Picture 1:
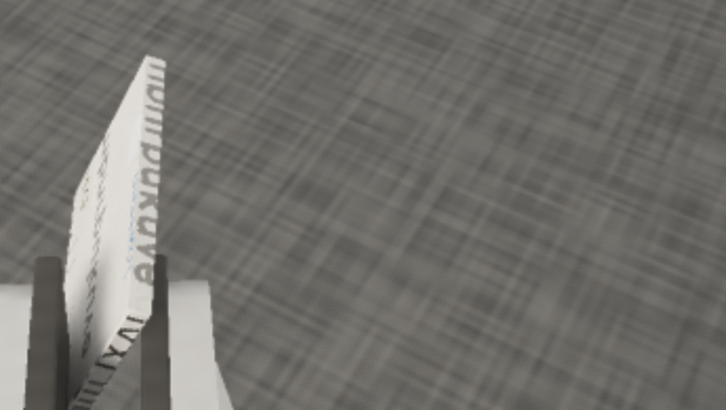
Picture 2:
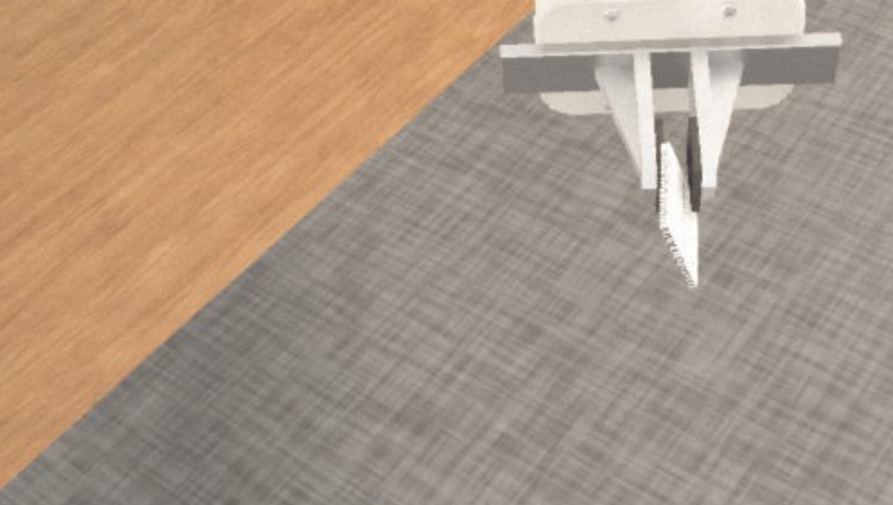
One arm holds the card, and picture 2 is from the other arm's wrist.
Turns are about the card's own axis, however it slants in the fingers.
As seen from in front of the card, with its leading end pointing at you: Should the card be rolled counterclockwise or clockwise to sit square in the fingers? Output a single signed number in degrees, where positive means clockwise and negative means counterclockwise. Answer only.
21

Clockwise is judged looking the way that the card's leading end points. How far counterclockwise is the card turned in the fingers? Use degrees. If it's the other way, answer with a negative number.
-21

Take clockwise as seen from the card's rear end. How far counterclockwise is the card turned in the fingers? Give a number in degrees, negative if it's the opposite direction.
-21

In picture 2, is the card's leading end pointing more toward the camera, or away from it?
Toward
